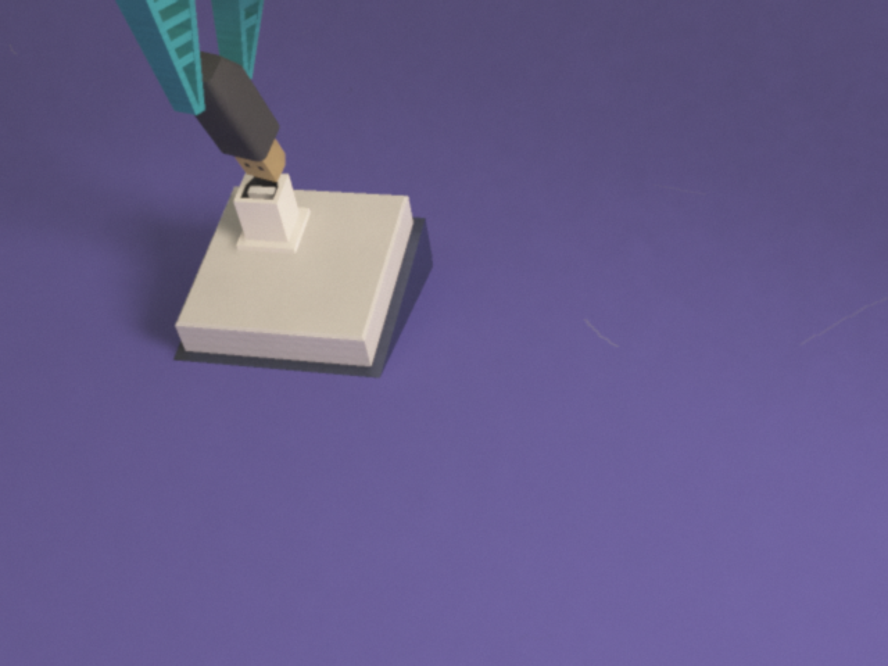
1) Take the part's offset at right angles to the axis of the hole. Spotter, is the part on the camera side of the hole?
Yes

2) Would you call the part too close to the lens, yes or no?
Yes

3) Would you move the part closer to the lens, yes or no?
No

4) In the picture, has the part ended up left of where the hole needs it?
No

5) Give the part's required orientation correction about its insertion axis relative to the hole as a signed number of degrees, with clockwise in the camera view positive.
-12°

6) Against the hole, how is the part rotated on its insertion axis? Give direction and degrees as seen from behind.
Clockwise 12°

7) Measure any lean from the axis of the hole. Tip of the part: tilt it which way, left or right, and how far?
11° to the left

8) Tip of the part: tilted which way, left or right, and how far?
11° to the right

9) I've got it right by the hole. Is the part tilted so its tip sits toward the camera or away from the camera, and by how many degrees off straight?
Tip away from the camera, 16°
